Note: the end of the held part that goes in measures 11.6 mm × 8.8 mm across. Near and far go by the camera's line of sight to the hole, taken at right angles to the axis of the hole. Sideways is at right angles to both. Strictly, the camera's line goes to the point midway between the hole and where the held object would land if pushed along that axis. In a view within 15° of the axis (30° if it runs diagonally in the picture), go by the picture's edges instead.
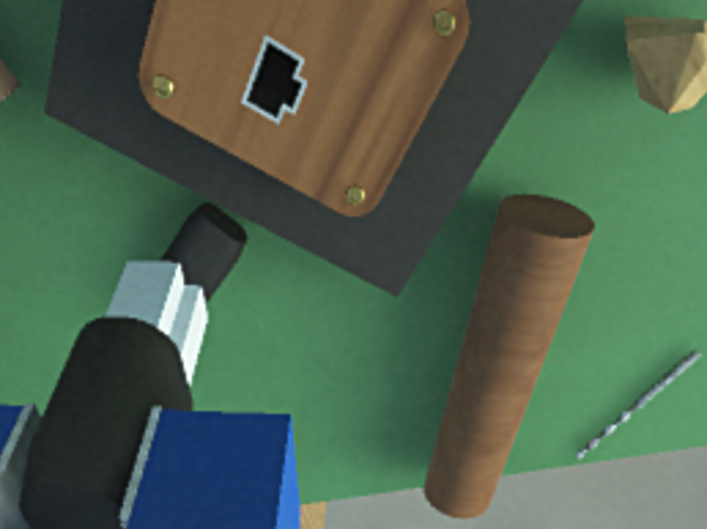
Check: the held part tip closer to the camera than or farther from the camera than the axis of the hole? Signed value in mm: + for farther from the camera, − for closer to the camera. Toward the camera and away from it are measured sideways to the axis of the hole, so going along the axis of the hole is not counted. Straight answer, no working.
6.7
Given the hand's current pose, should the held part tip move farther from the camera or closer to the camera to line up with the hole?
closer
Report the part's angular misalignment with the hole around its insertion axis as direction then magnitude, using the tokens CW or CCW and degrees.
CCW 27.1
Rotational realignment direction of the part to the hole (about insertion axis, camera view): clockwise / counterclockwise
clockwise
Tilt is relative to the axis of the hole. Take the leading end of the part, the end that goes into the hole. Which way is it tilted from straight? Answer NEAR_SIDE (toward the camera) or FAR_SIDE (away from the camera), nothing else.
NEAR_SIDE
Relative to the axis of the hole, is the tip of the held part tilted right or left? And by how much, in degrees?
3.5° left
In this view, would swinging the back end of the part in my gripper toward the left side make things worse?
No
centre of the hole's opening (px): (272, 81)
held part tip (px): (163, 299)
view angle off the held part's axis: 38.8°
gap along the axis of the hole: 79.3 mm
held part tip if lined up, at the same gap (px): (193, 265)
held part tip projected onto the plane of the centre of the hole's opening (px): (251, 107)
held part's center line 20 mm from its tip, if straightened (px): (123, 389)
